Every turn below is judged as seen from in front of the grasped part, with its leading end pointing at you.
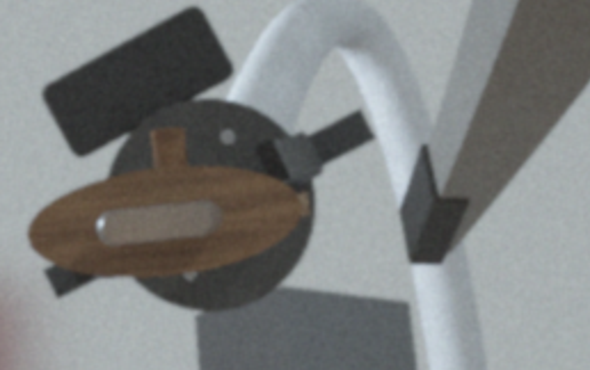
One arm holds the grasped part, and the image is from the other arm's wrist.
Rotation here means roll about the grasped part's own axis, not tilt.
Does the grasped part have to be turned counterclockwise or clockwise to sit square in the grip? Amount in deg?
20° counterclockwise
